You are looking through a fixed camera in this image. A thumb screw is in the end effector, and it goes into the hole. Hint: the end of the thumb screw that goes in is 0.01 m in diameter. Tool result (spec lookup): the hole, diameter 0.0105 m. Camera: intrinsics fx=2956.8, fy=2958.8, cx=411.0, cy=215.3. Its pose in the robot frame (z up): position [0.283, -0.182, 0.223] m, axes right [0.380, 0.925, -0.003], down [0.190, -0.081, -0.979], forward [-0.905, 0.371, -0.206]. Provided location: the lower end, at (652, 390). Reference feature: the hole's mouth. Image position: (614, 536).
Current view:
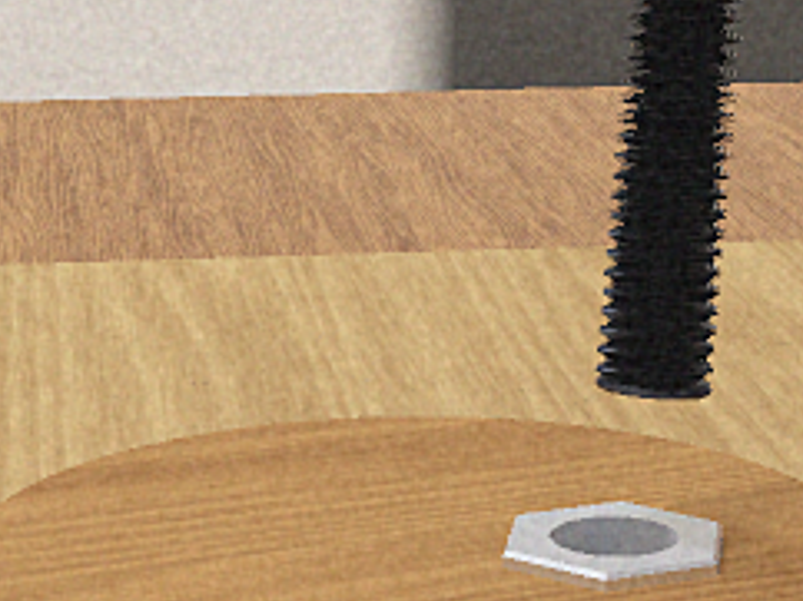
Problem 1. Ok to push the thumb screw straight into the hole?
Not yet. Tilt the thumb screw's upper end 4° to the left and 7° toward the viewer, pivoting on its lower end. Shift the thumb screw 2.9 mm to the left and 7.6 mm toward the viewer. Then guide it straight in.
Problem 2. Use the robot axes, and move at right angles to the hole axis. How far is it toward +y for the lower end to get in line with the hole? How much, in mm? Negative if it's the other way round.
-6.1
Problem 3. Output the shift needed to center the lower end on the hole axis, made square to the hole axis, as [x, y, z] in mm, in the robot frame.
[5.5, -6.1, 0.0]
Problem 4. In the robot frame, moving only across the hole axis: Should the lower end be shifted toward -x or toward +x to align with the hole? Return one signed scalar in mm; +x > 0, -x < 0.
5.5
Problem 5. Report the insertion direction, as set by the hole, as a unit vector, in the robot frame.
[0.00, 0.00, -1.00]
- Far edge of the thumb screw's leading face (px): (651, 382)
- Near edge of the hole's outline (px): (613, 556)
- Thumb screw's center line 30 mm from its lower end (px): (683, 27)
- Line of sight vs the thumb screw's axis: 81°
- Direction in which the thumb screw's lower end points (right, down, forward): [-0.08, 0.99, 0.10]
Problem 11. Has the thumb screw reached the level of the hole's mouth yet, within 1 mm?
No
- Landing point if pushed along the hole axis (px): (650, 508)
